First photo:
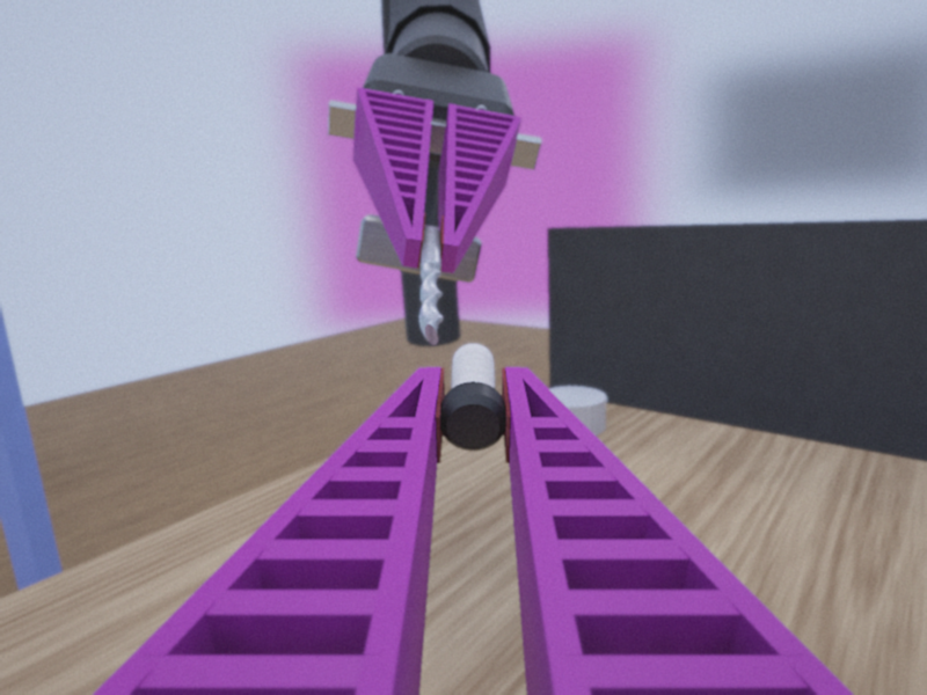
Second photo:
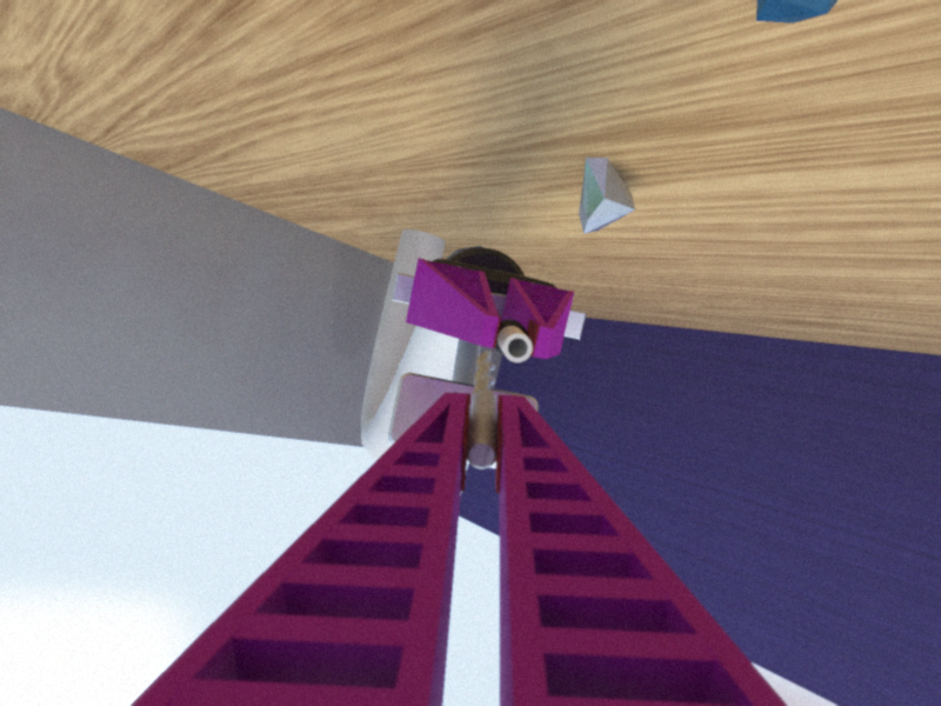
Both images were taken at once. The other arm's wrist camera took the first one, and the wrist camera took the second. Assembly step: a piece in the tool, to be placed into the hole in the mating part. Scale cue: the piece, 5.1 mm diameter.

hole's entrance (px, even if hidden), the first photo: (473, 362)
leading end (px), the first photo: (431, 334)
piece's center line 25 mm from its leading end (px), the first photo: (431, 286)
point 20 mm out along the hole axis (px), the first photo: (473, 324)
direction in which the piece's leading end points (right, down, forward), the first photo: [0.06, 0.48, -0.87]
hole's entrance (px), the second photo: (517, 348)
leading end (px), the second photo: (485, 358)
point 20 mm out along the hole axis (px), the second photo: (527, 361)
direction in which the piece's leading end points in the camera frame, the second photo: [0.02, -0.23, 0.97]
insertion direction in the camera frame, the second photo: [-0.06, -0.16, 0.98]
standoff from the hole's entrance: 5 mm
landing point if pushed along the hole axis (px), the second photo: (484, 355)
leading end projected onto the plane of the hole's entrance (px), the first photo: (429, 344)
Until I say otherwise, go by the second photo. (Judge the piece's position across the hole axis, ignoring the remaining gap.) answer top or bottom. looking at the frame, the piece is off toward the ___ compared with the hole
bottom
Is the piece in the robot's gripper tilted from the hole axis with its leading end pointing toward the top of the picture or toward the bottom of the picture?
up
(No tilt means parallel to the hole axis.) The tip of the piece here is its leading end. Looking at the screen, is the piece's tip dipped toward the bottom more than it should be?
No
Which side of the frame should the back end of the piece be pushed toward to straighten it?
Right
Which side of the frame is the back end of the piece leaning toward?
Left
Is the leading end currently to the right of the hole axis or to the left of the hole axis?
left
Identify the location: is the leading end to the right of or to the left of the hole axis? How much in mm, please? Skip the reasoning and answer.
9 mm left
